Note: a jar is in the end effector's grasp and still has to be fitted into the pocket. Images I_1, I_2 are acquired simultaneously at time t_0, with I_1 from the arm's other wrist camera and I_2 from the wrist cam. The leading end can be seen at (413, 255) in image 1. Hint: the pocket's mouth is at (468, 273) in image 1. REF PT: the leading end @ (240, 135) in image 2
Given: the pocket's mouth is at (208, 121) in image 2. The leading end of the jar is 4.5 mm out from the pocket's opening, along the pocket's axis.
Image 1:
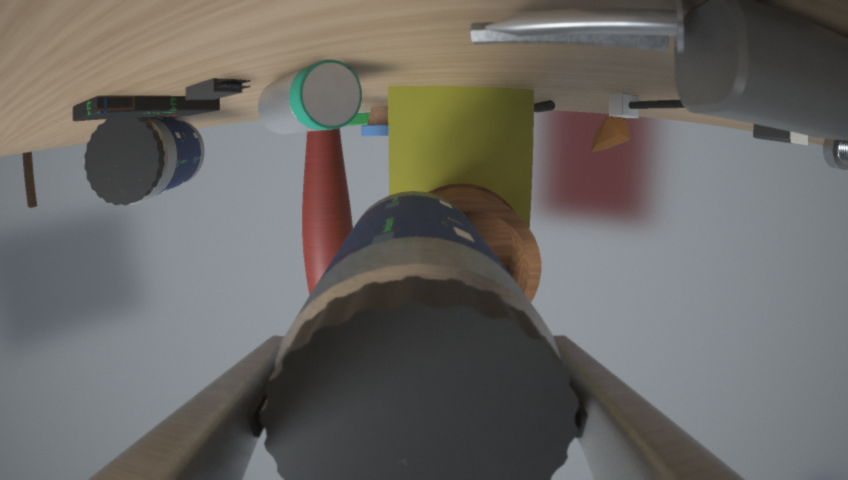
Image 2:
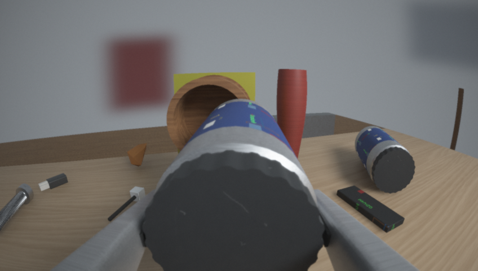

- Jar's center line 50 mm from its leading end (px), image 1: (414, 293)
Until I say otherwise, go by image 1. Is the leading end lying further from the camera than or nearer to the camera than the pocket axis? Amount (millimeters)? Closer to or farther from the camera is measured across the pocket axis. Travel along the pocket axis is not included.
Nearer, 15 mm
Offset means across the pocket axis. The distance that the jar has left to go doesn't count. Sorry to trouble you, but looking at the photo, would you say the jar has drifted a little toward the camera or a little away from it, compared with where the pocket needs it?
toward
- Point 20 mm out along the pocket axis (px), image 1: (473, 288)
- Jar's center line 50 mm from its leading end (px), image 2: (239, 158)
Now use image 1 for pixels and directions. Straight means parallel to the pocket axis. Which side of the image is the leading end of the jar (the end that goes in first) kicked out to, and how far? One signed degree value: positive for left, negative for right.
2°
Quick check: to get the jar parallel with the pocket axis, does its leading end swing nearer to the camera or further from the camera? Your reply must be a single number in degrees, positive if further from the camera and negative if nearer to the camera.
-1
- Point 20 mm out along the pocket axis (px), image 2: (205, 127)
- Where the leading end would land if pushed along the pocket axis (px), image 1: (413, 252)
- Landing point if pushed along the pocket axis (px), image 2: (240, 134)
